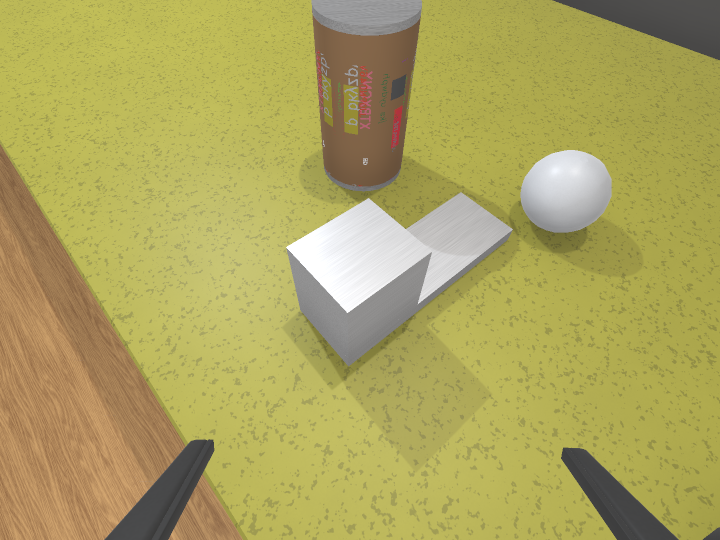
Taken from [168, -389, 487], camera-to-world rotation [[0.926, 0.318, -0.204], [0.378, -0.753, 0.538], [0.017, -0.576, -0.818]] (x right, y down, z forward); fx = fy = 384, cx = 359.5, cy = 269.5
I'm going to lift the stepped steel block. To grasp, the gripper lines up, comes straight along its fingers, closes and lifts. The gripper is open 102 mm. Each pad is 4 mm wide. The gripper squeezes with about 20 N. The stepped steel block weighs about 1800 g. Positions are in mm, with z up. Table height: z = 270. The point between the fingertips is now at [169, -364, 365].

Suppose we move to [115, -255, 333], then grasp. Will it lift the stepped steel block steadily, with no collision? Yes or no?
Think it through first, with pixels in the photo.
Open fingertips: [263, 214] and [451, 219]
Their height above the table: 63 mm
Way in: clear.
The fingers overlap it by 5 mm from their tips.
They meet a corner or a slope.
That's too steep for friction to hold.
Answer: No

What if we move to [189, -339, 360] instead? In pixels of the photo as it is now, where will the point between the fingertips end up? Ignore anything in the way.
[471, 397]

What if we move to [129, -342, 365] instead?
[301, 334]

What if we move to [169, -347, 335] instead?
[397, 418]

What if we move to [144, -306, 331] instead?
[374, 312]

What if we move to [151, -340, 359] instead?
[361, 360]

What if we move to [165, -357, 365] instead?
[383, 419]

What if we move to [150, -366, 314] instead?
[334, 457]

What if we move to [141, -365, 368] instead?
[300, 408]
